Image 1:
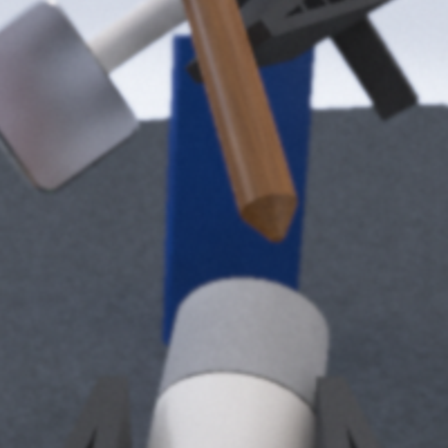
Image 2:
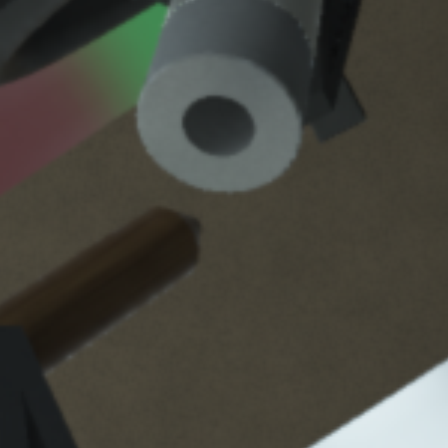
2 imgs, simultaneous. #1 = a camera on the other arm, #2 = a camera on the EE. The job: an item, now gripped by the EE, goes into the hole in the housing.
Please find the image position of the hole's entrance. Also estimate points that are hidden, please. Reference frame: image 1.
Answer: [252, 330]
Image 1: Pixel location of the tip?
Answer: [277, 239]
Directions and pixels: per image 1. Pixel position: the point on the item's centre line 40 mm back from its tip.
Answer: [220, 40]
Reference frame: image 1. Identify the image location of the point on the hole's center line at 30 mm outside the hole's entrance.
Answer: [275, 193]
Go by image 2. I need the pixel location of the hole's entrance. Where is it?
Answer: [218, 126]
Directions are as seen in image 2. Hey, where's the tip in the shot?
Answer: [194, 224]
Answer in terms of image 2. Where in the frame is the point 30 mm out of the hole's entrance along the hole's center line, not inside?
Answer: [180, 276]
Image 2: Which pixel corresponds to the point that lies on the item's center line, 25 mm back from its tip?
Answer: [61, 313]
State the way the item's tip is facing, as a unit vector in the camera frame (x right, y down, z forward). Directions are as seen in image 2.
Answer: [0.73, -0.41, 0.54]
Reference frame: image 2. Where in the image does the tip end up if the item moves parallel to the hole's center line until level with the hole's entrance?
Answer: [216, 139]
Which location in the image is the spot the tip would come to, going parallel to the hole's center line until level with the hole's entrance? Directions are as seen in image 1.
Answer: [264, 325]
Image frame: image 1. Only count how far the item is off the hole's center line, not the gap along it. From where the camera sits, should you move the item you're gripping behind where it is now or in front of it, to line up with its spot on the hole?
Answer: Behind
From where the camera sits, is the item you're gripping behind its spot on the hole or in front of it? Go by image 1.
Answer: In front
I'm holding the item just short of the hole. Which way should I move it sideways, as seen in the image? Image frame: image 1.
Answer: Left.
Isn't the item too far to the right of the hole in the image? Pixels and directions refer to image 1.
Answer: Yes
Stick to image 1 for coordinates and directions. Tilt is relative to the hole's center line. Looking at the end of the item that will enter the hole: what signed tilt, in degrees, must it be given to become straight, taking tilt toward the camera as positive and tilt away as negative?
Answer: 18.1°
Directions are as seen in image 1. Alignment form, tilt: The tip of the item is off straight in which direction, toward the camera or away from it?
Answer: The tip is off straight by 18.1° away from the camera.
